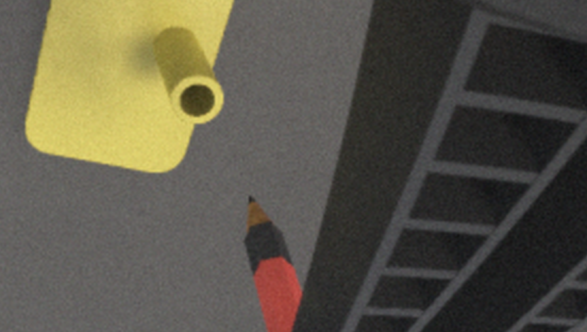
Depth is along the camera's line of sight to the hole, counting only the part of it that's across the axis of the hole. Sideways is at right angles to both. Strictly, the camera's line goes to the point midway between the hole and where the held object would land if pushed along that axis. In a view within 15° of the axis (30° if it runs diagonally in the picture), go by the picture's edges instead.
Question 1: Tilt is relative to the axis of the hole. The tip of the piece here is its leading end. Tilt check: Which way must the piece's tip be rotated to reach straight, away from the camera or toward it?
The tip must be rotated 2° away from the camera.
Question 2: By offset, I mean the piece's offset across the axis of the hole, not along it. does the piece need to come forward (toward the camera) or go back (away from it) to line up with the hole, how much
back, 2.0 mm
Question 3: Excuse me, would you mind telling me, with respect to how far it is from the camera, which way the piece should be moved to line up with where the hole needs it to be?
Farther from the camera
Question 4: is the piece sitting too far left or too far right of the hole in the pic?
too far right
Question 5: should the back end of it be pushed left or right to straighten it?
right
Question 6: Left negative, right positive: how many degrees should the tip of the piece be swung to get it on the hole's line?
-2°
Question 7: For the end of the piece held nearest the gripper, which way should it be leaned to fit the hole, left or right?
right
